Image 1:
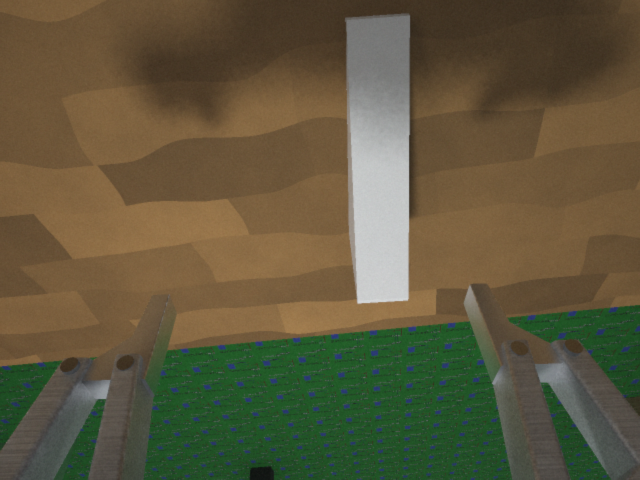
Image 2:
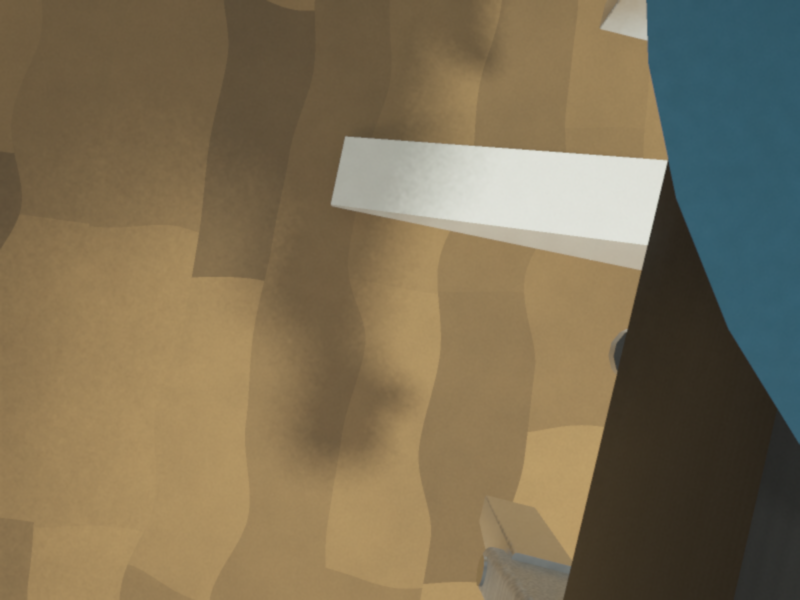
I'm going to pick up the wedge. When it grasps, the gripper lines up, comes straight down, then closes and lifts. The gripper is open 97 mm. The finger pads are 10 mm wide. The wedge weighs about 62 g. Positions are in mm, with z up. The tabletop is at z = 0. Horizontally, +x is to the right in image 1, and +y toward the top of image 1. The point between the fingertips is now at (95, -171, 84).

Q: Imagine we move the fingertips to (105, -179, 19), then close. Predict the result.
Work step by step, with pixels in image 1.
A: Open fingertips: (231, 200) and (443, 193)
Their height above the table: 19 mm
Way in: clear.
The fingers overlap it by 18 mm from their tips.
Width at the pads: 22 mm
Once gripped, the pads press on it head-on.
Weight: about 62 g
Center of mass: (376, 193), 1 mm horizontally from the middle of where it's gripped
The pads can hold that.
Answer: It's held firmly, and lifts cleanly.

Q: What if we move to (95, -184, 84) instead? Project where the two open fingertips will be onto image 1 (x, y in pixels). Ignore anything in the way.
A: (182, 327) and (457, 318)

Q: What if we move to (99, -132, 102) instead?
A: (131, 259) and (541, 245)
